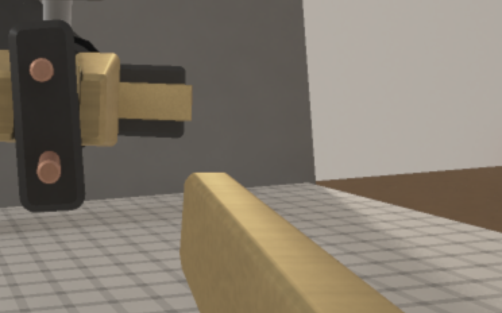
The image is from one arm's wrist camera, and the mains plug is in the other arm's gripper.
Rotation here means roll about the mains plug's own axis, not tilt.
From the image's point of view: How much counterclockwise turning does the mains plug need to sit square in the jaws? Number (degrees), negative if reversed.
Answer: -6.1

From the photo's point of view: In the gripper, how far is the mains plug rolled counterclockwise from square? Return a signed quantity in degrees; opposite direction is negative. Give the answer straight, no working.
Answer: 6.1
